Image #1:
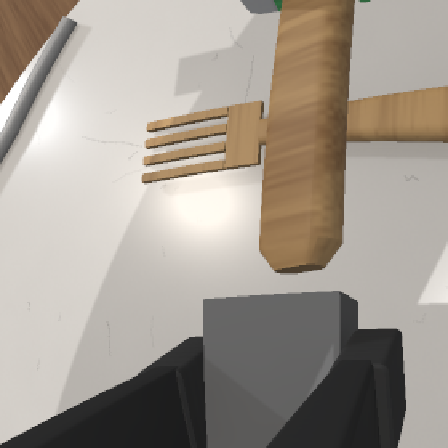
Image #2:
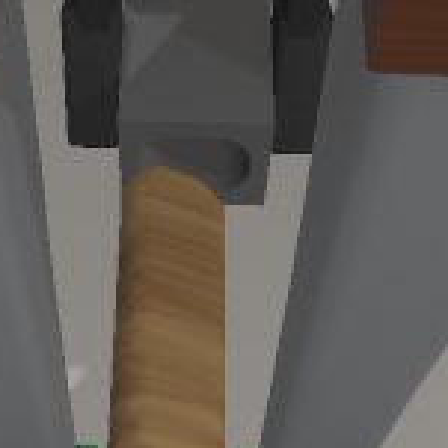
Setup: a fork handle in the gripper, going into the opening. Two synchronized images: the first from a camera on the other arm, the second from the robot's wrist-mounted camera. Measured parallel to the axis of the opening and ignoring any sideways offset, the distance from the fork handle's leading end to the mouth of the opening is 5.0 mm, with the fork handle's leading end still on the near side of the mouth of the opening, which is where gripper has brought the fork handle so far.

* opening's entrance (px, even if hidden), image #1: (283, 299)
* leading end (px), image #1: (299, 269)
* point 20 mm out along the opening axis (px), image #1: (285, 188)
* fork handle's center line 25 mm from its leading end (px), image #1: (305, 136)
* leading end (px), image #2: (174, 184)
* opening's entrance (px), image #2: (194, 164)
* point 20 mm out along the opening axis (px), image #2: (193, 262)
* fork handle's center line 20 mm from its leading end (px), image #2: (171, 288)
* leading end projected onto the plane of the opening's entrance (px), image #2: (174, 161)
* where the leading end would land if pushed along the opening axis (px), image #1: (299, 298)

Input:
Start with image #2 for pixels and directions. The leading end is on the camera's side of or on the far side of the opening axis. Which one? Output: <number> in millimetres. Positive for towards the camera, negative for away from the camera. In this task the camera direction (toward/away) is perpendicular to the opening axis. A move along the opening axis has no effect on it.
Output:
0.6

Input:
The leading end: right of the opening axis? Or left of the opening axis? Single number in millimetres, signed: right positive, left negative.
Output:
-3.0

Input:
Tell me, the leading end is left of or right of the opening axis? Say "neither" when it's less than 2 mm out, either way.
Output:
left

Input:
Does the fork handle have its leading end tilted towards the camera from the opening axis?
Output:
yes

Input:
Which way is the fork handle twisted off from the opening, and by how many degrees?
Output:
Clockwise, 23°

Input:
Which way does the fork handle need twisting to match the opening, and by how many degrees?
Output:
Counterclockwise, 23°

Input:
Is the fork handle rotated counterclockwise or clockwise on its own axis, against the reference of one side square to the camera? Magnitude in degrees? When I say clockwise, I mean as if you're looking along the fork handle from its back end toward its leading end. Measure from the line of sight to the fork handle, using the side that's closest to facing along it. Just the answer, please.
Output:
23° clockwise
